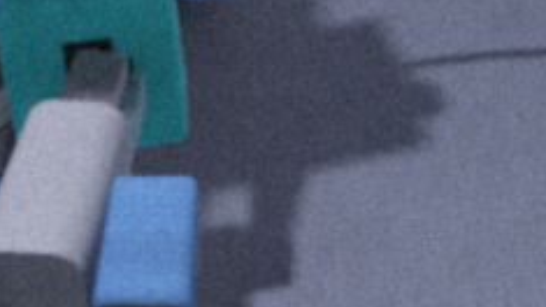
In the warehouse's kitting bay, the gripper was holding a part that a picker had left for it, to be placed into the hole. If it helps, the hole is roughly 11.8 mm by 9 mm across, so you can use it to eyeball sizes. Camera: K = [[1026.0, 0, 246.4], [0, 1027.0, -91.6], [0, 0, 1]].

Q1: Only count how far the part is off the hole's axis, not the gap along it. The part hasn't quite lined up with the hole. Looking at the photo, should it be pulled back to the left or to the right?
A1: It should be pulled back to the left.
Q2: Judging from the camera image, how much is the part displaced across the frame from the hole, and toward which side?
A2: 1.7 mm toward the right
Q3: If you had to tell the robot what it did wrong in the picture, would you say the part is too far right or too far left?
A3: I'd say it's too far right.
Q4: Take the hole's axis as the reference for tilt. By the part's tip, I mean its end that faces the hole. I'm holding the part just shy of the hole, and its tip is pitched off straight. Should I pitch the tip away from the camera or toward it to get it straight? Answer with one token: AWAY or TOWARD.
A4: AWAY
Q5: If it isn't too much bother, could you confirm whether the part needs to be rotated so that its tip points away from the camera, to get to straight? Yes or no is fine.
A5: Yes
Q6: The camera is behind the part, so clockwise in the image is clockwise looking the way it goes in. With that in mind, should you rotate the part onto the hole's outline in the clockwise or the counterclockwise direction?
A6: Rotate it in the counterclockwise direction.
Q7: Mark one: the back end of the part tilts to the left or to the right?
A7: left
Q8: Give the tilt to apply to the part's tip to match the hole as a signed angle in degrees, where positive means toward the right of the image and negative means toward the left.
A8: -8°
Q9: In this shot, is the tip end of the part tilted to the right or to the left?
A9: It's tilted to the right.
